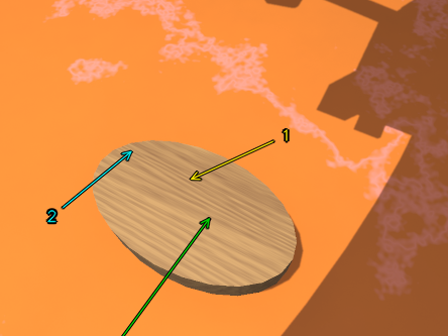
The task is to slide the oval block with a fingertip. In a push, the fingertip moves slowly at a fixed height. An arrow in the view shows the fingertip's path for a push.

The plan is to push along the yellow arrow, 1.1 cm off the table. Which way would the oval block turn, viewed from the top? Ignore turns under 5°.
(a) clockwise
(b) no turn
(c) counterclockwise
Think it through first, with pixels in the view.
The push goes from (273, 141) to (191, 179).
In the view, it goes mostly left.
The center of mass is at (193, 215).
The push's line passes above the center of mass.
Pushing left, above the center of mass, turns it counterclockwise.
Answer: c
